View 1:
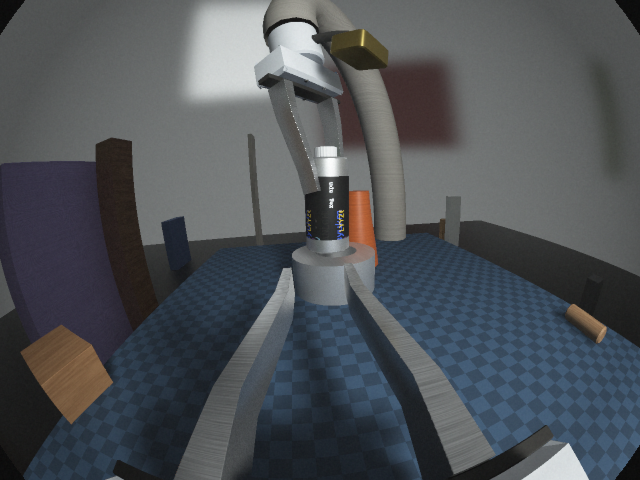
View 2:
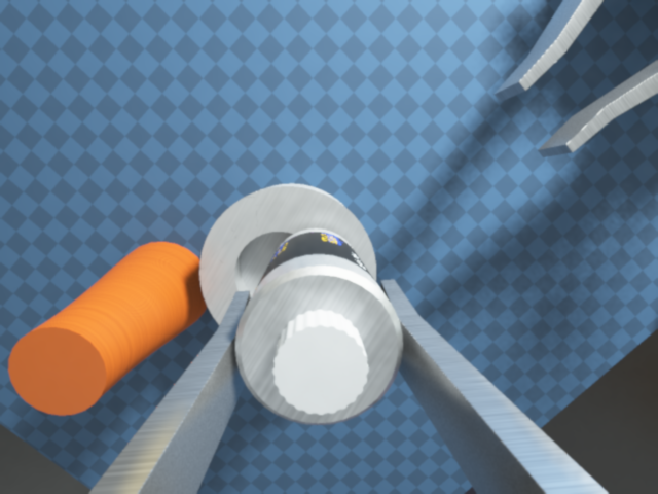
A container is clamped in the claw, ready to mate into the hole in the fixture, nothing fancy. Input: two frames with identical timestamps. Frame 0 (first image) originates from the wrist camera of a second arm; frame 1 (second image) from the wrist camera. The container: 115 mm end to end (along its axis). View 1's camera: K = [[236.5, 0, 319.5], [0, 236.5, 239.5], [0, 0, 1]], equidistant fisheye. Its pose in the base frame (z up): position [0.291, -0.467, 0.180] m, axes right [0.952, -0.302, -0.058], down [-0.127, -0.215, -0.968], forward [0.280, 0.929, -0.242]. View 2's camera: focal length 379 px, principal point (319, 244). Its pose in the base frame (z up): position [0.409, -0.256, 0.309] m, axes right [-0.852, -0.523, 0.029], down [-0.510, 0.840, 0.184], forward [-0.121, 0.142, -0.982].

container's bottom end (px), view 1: (327, 247)
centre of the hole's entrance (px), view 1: (336, 250)
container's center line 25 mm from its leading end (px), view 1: (327, 226)
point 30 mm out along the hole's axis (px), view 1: (335, 227)
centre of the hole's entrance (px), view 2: (279, 275)
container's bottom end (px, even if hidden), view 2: (315, 272)
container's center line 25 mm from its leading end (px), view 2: (315, 283)
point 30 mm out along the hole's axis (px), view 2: (275, 290)
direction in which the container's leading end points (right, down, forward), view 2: [-0.02, -0.15, 0.99]
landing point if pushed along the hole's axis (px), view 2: (314, 268)
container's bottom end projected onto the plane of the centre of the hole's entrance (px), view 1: (328, 255)
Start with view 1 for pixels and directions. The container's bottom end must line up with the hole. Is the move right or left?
right
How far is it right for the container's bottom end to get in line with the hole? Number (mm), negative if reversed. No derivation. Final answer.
9.8
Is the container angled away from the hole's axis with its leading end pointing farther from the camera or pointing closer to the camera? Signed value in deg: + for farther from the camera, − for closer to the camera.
1
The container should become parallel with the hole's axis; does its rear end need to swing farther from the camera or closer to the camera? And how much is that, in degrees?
1° farther
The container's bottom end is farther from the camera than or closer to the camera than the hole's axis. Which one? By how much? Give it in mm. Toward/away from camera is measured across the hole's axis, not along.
19.1 mm closer
